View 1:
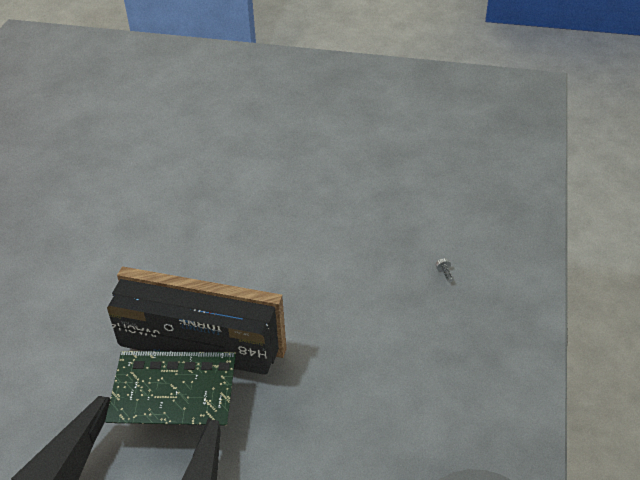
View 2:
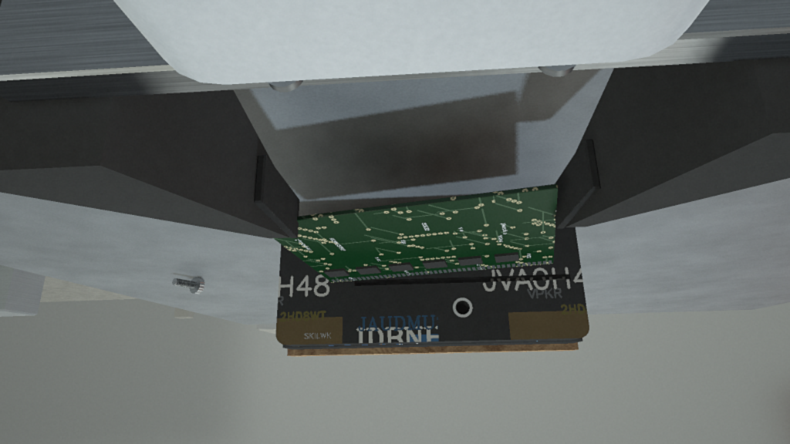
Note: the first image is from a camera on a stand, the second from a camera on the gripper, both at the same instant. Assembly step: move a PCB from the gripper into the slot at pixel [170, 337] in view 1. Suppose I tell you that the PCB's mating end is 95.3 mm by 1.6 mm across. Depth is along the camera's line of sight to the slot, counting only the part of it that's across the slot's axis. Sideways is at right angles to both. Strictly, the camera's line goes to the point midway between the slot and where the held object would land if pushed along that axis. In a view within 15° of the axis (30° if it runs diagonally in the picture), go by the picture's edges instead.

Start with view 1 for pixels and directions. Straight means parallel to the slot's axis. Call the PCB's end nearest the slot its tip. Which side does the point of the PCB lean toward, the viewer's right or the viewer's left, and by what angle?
The viewer's left, 14°

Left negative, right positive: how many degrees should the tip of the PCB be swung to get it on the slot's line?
14°

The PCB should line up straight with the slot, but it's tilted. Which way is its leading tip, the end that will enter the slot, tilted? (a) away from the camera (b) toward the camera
b

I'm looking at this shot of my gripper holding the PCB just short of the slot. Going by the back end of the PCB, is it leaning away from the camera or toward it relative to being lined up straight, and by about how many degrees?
Away from the camera, 2°

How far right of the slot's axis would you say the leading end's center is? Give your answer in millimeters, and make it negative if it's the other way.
10.9

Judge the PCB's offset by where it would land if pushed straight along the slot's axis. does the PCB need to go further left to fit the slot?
yes

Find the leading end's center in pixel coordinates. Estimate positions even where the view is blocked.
x=178, y=352

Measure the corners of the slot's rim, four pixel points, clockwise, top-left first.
x=119, y=326, x=223, y=346, x=223, y=348, x=119, y=328

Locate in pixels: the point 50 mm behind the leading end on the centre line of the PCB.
x=168, y=407

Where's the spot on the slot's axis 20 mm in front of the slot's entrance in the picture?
x=161, y=355

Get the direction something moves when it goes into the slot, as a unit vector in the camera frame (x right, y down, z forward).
[0.25, -0.68, 0.69]

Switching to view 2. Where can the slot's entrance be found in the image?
x=460, y=279

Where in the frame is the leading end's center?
x=435, y=271

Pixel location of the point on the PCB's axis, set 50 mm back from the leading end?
x=406, y=224

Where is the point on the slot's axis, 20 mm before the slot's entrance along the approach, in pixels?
x=463, y=270

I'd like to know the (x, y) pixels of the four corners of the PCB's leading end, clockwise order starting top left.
x=336, y=278, x=546, y=260, x=546, y=264, x=336, y=282

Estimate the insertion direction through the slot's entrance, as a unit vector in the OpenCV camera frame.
[0.07, 0.31, 0.95]

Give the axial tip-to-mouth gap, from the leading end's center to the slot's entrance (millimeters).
12.5 mm

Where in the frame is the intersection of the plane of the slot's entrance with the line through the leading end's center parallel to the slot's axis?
x=435, y=277

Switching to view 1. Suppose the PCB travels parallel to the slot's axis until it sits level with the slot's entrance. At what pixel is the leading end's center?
x=183, y=340

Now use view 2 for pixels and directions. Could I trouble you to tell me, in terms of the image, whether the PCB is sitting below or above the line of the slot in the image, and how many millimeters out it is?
Above, 1.2 mm

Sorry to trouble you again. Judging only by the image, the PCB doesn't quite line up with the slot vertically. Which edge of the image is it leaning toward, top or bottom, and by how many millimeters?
Top, 1.2 mm

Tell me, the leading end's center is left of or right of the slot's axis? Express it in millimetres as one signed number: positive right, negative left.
-11.3

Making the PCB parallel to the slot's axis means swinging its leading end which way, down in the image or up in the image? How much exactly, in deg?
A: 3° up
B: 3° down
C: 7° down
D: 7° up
D
